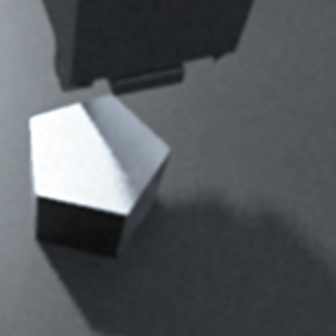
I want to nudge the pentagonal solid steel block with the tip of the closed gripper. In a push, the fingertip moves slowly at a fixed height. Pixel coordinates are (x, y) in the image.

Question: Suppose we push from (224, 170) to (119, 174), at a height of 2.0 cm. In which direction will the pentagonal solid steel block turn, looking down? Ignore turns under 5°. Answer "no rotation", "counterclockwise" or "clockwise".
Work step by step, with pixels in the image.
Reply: In the image, it goes mostly left.
The center of mass is at (91, 178). Projected to the push's height, it's at (92, 173).
The push's line passes through the center of mass.
Pushing left, through the center of mass, slides it with almost no turn.
Answer: no rotation
